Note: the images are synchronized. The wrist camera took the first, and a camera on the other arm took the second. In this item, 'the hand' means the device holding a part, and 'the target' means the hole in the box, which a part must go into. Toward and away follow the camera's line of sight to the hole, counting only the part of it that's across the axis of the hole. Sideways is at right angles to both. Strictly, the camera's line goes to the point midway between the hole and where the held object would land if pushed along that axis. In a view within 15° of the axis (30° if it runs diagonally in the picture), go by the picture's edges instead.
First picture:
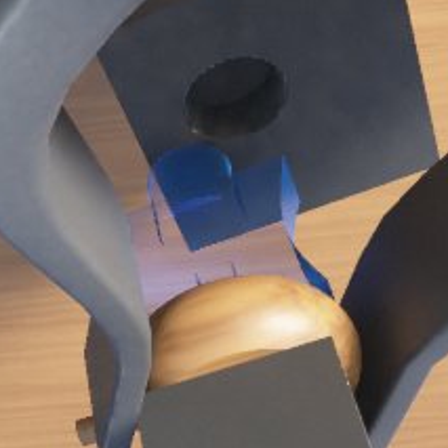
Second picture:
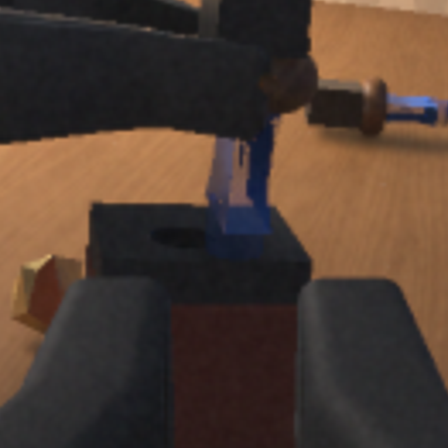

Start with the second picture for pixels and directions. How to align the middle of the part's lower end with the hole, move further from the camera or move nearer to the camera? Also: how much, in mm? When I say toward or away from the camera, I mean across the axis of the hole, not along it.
7.1 mm further
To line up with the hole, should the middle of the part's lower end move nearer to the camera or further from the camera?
Further
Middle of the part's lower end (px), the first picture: (188, 174)
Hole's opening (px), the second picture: (182, 236)
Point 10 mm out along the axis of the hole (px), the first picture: (251, 151)
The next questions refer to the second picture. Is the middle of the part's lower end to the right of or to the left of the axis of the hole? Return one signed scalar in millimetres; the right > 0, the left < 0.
10.1
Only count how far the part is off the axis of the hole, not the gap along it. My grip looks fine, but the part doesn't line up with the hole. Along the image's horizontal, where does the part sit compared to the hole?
To the right of it.
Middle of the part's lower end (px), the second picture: (233, 250)
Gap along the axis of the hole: 0.4 mm
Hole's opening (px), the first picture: (234, 100)
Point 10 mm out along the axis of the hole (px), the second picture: (185, 187)
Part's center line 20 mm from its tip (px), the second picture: (241, 148)
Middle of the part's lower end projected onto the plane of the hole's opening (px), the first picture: (187, 172)
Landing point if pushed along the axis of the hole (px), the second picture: (233, 252)
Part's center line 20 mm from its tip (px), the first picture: (216, 282)
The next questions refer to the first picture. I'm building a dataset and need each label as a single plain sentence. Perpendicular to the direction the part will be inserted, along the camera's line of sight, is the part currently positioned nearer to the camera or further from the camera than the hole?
It is positioned further from the camera.
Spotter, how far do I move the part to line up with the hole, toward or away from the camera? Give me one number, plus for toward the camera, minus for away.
+9.3 mm
